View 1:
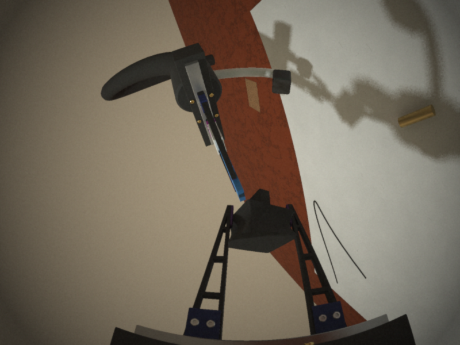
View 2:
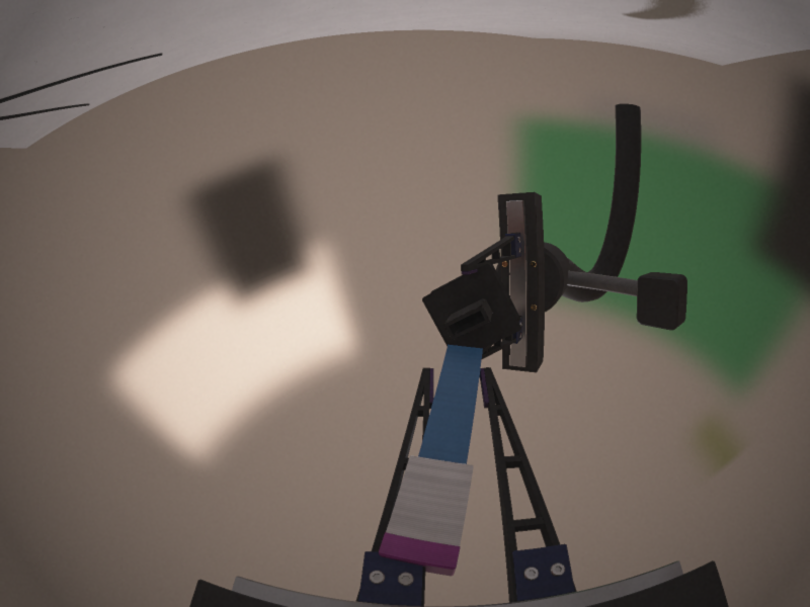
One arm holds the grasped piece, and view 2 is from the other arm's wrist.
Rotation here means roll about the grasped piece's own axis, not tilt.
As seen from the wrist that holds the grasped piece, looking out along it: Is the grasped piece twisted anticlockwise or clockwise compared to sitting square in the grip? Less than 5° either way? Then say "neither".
Clockwise
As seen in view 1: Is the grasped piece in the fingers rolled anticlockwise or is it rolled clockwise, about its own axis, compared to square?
Clockwise
